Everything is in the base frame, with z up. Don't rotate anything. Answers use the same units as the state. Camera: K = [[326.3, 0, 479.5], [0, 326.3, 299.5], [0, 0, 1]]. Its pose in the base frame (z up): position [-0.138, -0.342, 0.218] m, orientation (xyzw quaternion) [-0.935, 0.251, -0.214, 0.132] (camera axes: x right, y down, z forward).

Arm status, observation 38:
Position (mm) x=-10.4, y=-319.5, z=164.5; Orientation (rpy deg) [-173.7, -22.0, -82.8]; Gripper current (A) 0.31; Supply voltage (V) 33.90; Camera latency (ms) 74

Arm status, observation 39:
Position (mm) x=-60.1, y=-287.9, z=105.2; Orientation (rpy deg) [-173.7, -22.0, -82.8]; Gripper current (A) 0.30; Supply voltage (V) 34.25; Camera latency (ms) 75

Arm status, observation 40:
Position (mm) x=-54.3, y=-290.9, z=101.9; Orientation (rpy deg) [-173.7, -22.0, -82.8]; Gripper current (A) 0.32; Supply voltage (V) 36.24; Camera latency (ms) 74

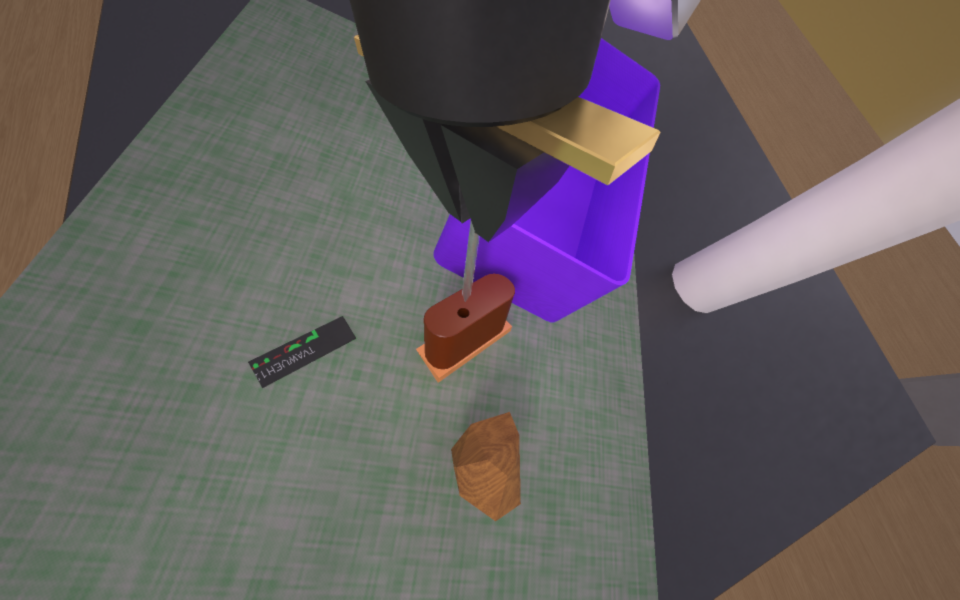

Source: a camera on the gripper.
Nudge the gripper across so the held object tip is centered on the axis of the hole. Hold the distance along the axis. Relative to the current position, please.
x=-4.8, y=-4.8, z=1.6
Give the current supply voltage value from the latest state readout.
36.24 V
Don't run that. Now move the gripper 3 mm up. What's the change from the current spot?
x=0.0, y=0.0, z=3.0
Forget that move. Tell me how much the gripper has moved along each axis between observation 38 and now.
x=-43.9, y=28.6, z=-62.6
